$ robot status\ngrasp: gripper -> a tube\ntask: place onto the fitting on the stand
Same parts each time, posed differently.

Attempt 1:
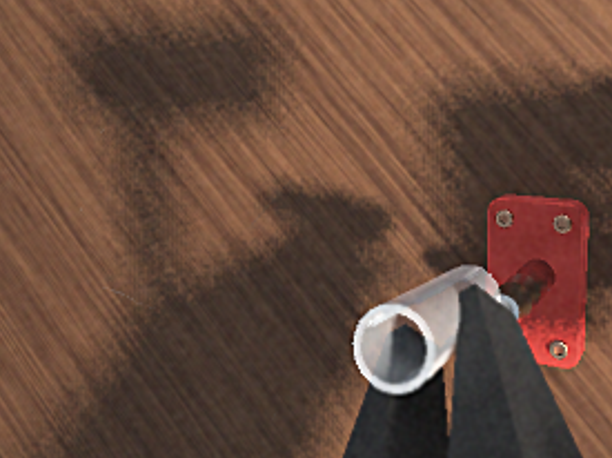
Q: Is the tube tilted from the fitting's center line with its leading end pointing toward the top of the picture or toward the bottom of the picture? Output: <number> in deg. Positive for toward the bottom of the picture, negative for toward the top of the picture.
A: +7
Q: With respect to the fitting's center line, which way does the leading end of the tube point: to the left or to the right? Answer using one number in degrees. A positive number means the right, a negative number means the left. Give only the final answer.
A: -6
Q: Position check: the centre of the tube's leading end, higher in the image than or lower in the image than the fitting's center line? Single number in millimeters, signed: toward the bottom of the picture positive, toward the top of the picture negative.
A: -10.0

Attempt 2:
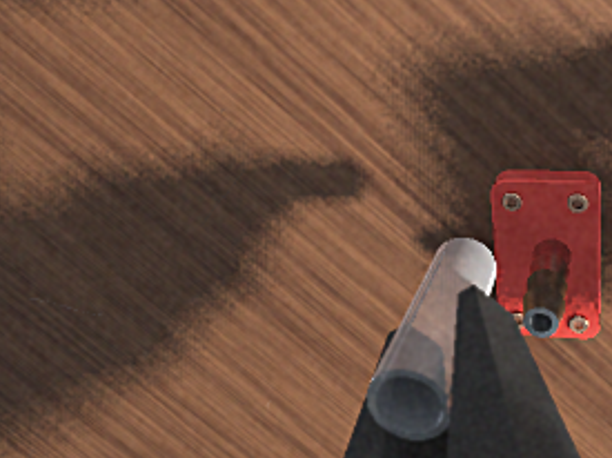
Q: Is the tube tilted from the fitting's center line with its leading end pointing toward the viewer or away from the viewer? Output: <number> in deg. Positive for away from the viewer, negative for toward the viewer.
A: 0
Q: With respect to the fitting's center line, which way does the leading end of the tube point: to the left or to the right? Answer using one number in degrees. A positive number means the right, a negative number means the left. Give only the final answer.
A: 0
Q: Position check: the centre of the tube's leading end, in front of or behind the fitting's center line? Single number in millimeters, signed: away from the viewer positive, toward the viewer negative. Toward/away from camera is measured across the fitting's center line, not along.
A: -13.5
